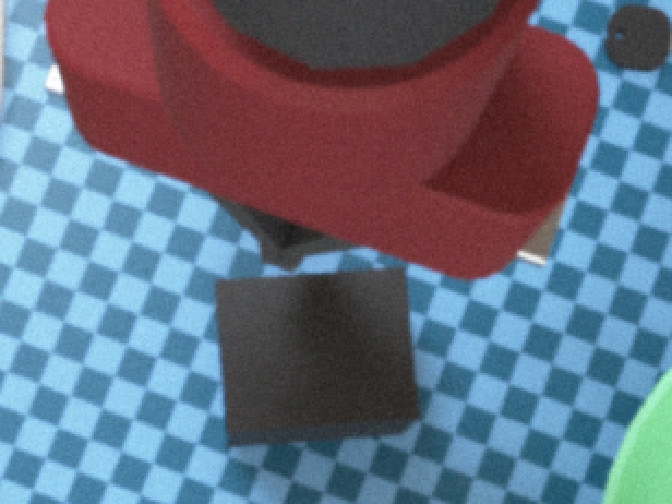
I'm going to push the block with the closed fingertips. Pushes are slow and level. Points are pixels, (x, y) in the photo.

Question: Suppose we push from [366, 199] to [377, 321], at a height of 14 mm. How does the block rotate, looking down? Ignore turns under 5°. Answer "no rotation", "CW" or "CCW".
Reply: CW
